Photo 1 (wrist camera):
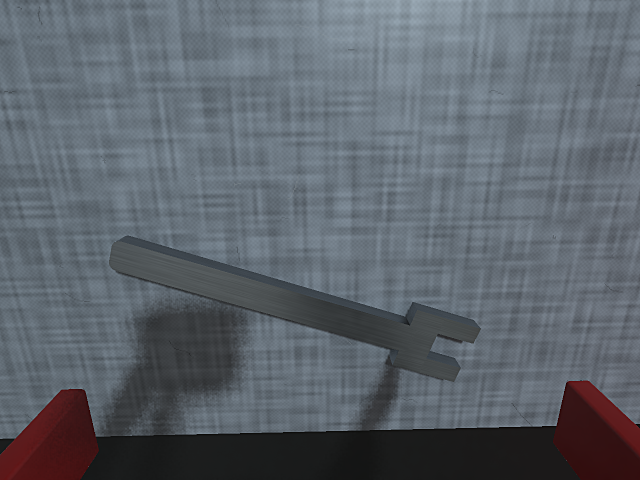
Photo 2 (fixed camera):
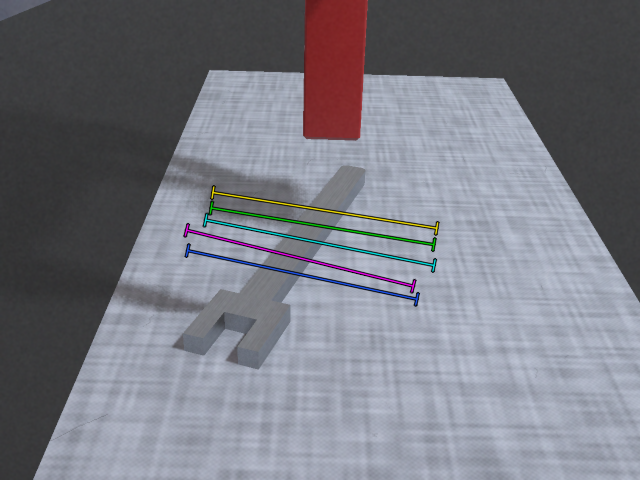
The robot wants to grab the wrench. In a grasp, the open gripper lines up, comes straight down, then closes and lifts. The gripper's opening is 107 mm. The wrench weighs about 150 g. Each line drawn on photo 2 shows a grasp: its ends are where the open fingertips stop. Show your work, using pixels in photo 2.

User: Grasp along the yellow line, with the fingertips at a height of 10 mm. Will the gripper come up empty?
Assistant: Open fingertips: [212, 192] and [436, 228]
Way in: clear.
Between the pads: nothing. They close 2 mm short of it.
Answer: Yes
